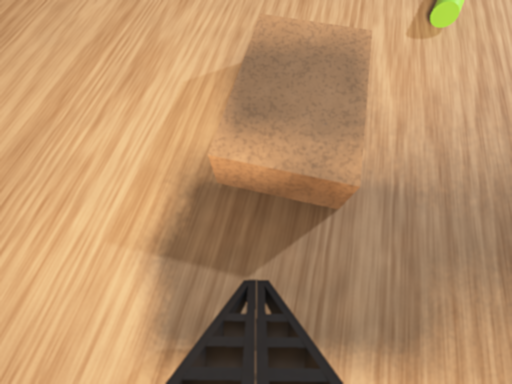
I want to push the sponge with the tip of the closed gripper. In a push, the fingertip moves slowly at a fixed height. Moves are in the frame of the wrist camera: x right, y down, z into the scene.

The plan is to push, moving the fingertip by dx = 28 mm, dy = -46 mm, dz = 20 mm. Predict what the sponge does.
It slides, and turns counterclockwise by about 5° (seen from above).
